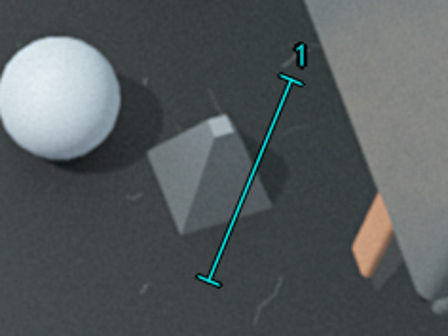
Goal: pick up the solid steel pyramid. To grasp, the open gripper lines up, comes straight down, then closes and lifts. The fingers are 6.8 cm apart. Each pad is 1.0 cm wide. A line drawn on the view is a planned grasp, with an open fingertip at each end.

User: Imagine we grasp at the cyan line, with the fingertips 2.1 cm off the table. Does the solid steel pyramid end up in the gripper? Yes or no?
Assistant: No
